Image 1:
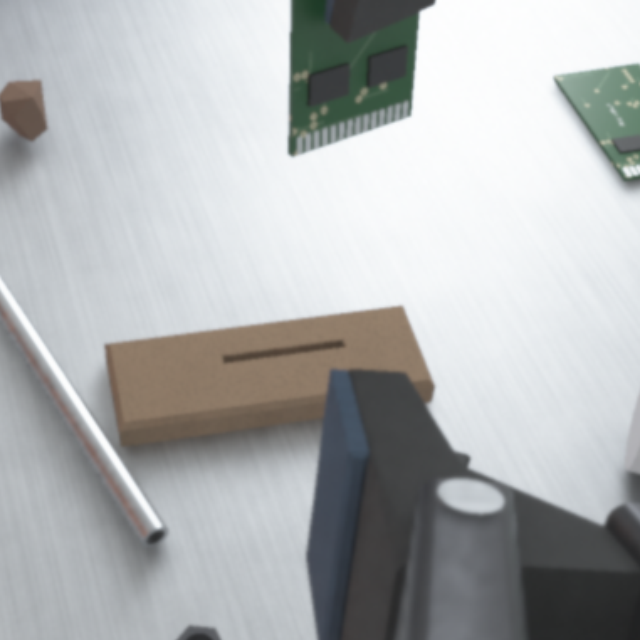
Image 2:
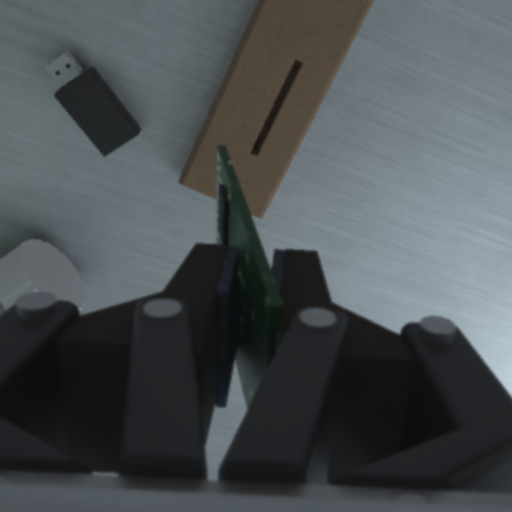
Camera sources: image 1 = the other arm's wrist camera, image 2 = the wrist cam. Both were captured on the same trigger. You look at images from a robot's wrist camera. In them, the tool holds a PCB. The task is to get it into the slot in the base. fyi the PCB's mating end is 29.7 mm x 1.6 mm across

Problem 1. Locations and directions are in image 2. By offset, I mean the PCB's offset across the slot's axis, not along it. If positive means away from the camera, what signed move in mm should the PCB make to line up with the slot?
-2.1 mm
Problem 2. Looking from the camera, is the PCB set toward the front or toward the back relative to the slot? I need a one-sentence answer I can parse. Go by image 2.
It is set toward the back.
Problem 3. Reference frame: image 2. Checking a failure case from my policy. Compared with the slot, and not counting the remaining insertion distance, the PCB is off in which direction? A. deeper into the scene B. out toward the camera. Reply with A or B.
A
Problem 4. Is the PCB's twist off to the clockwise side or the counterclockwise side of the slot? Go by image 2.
counterclockwise
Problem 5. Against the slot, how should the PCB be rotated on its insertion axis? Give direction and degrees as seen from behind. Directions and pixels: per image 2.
Clockwise 23°
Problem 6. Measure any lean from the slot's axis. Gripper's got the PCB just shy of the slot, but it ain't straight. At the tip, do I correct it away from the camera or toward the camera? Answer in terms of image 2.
Away
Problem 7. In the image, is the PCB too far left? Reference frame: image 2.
Yes
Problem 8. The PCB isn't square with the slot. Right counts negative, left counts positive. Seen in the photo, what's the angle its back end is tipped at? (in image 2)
-10°
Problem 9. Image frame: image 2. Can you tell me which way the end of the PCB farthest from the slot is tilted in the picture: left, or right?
Right
